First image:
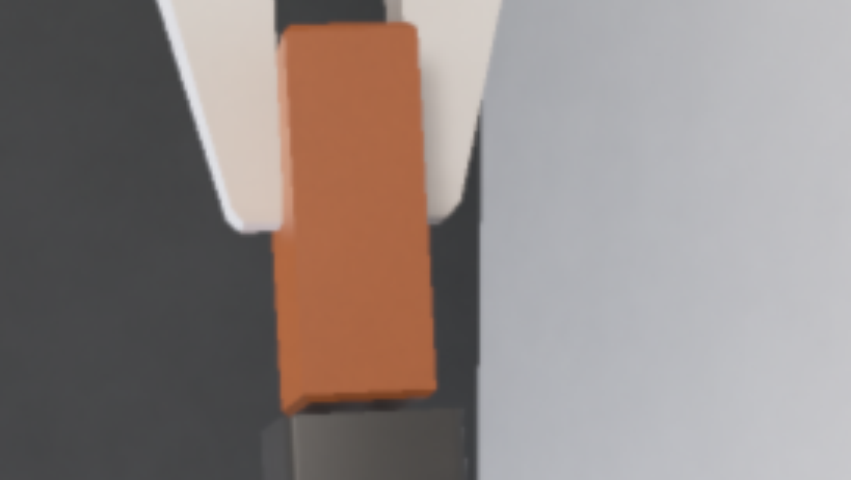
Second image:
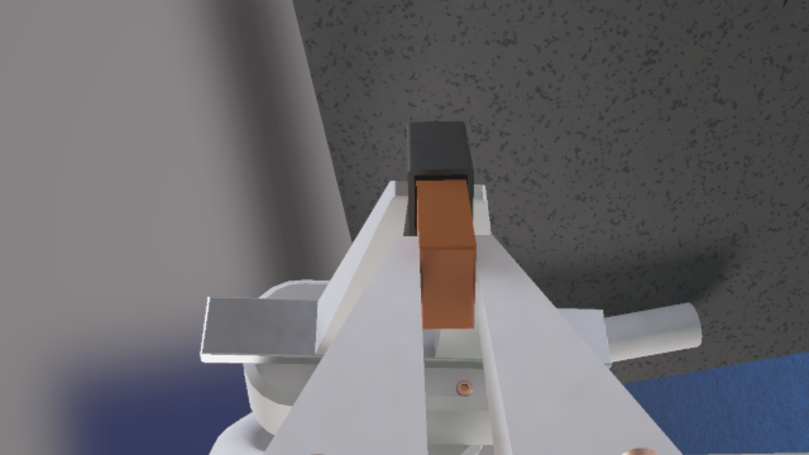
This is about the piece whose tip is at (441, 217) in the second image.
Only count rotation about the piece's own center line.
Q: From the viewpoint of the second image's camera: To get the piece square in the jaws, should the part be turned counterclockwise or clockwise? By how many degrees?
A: 0°
